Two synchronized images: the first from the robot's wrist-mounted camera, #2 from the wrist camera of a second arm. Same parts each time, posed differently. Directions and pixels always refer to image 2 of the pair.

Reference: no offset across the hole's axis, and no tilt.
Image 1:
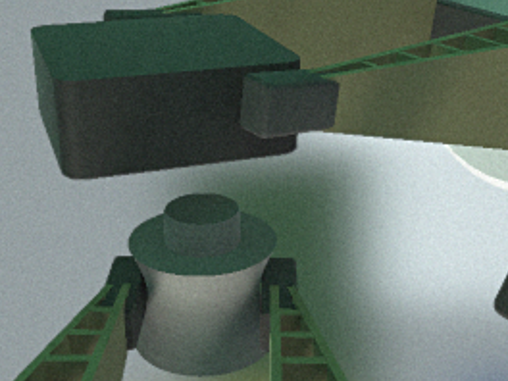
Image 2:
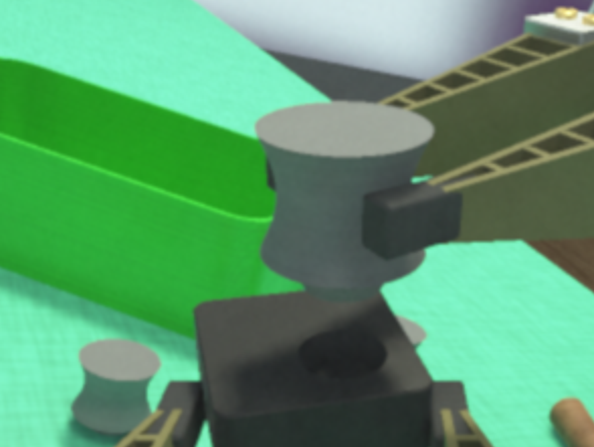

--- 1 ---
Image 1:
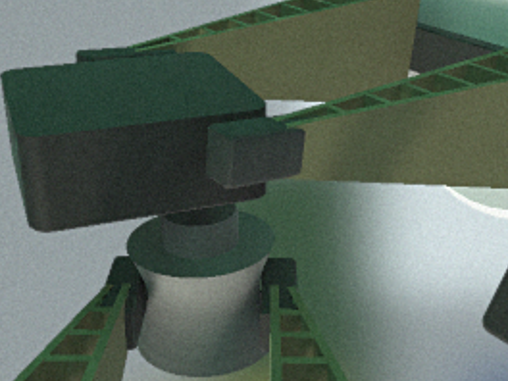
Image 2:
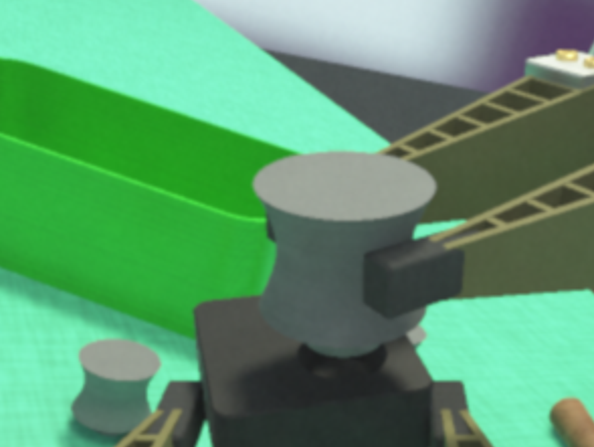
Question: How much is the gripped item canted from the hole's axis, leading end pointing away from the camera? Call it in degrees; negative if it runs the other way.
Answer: 1
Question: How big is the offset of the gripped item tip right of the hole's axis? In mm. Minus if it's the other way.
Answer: 0.1
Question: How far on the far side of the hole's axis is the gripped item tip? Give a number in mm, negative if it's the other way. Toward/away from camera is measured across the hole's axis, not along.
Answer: -5.4
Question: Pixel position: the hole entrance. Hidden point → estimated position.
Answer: (342, 353)
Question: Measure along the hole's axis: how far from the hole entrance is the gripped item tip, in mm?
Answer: 7.2 mm

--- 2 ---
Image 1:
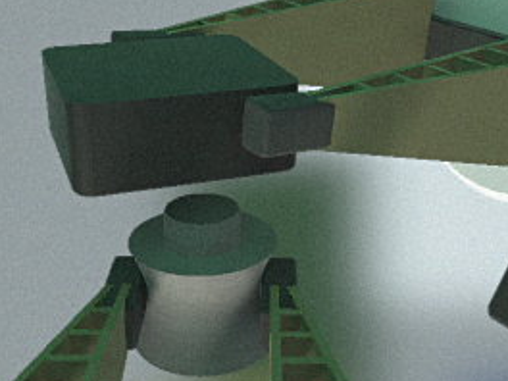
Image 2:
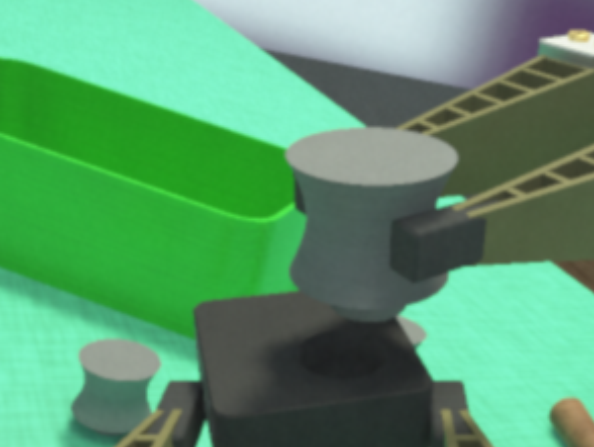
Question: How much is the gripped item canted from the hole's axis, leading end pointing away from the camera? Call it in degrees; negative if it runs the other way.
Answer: 0
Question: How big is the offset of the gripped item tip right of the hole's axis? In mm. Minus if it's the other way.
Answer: 4.5
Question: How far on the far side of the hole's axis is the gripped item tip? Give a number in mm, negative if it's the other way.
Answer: 3.2
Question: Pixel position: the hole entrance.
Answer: (342, 353)
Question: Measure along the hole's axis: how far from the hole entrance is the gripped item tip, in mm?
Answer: 8.7 mm
